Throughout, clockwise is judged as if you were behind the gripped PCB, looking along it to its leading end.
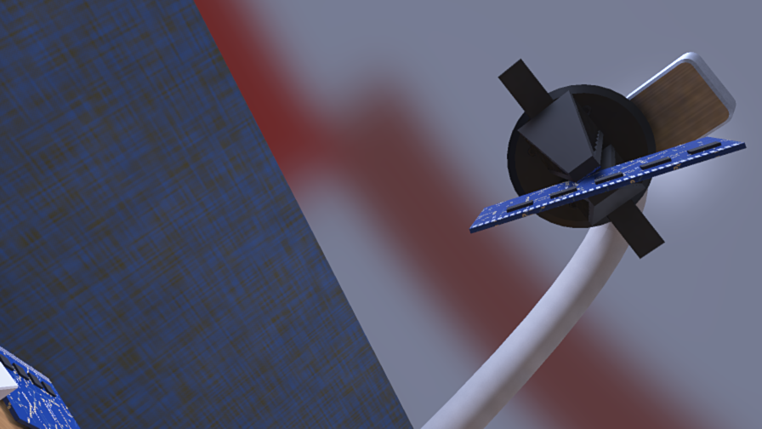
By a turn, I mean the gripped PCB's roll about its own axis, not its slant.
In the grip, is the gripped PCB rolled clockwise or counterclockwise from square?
counterclockwise
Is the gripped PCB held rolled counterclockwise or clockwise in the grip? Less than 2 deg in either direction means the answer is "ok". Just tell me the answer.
counterclockwise
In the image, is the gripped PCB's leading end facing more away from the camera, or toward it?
toward
